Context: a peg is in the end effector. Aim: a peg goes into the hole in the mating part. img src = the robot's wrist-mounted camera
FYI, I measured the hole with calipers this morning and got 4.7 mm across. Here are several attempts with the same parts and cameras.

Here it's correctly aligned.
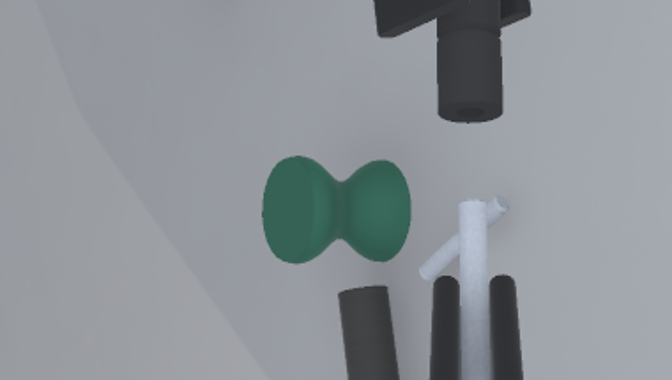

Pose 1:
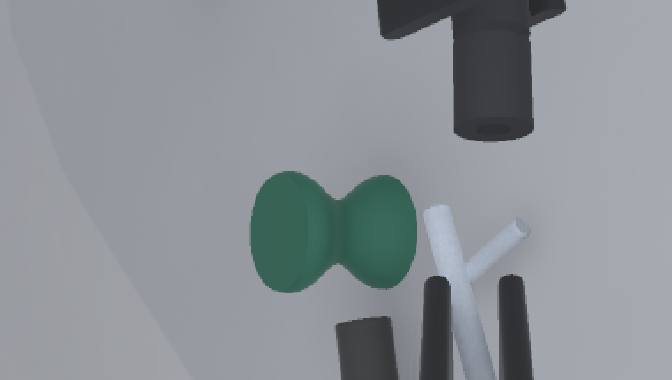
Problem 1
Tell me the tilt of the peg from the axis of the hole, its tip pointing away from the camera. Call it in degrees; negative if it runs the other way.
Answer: 6
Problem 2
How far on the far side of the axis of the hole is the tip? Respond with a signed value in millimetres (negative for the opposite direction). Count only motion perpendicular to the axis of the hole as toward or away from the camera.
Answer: 31.3
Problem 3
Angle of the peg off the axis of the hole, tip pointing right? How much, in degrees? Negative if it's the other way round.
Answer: -14
